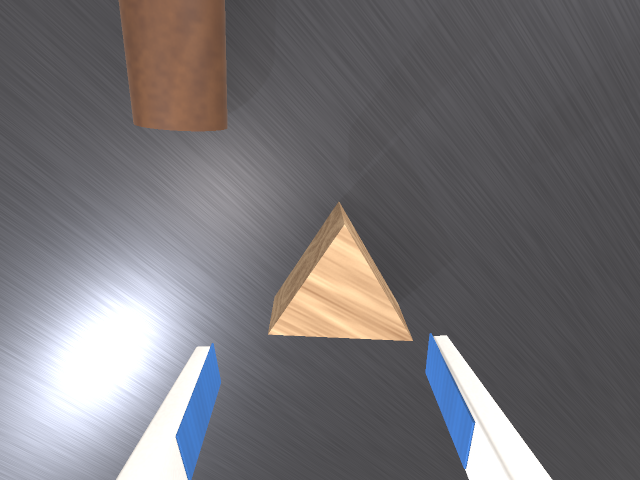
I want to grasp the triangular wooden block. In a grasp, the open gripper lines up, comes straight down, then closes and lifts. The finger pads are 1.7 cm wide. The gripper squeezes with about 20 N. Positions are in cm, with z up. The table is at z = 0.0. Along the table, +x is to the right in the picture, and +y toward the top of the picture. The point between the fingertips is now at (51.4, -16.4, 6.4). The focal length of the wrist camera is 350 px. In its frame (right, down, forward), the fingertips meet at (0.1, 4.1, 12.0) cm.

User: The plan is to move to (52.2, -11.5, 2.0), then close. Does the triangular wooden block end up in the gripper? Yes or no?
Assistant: No

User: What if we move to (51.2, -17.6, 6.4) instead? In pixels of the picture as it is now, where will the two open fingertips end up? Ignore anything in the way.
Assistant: (216, 389) and (417, 380)

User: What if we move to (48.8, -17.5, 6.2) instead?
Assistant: (147, 385) and (348, 376)
